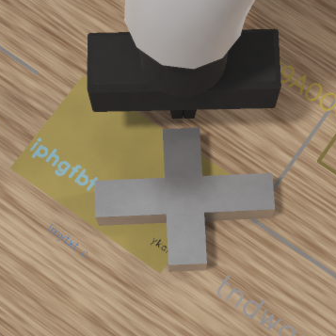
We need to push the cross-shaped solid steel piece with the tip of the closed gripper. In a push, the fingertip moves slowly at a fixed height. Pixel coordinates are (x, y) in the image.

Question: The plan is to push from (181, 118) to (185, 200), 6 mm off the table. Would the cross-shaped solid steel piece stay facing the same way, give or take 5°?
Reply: Yes
